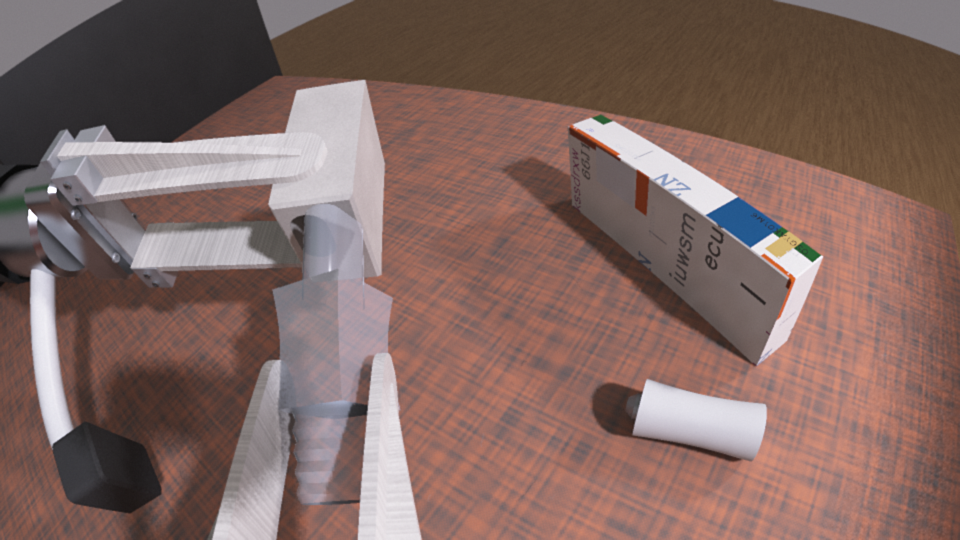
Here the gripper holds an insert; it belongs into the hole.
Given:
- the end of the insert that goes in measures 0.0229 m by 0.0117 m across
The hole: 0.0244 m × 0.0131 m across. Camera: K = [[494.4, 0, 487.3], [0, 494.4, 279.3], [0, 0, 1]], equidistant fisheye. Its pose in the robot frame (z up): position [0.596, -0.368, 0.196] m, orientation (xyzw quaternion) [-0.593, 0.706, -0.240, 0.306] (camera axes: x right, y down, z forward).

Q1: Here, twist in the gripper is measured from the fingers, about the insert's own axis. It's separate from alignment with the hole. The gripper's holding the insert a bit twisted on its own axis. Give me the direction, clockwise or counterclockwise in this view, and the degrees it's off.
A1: Counterclockwise, 22°
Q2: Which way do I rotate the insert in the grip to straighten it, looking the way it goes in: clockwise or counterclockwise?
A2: clockwise
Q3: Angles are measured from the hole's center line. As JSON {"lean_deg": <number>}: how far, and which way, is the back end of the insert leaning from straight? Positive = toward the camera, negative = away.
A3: {"lean_deg": -8}
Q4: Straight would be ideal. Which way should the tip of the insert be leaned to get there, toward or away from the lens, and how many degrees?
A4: Away from the lens, 8°
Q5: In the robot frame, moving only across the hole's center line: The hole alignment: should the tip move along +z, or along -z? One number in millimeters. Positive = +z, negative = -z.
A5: -11
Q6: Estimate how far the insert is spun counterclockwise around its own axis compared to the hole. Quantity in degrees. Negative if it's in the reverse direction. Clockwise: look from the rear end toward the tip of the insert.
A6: 22
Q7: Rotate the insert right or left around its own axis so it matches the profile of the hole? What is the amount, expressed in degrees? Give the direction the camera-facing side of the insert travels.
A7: 22 deg right
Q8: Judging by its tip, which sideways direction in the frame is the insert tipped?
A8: Left
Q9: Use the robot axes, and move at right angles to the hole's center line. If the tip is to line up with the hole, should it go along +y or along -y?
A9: +y
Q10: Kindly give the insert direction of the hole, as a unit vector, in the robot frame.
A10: [0.97, -0.04, 0.25]
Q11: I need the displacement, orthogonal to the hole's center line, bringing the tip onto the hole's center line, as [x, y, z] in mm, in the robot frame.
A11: [3.4, 12.5, -10.8]
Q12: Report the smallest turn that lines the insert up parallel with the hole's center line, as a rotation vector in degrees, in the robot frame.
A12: [0, 9, 0]
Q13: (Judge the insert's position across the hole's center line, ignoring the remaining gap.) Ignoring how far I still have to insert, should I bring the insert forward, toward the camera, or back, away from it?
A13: I should bring it back.
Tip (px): (334, 220)
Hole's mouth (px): (313, 237)
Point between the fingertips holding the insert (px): (334, 369)
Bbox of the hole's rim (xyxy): [290, 215, 336, 256]
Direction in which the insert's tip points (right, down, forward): [-0.12, -0.92, 0.37]
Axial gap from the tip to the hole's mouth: 4 mm
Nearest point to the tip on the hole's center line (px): (312, 246)
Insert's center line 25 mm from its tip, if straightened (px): (328, 288)
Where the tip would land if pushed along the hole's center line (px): (335, 210)
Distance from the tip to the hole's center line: 17 mm
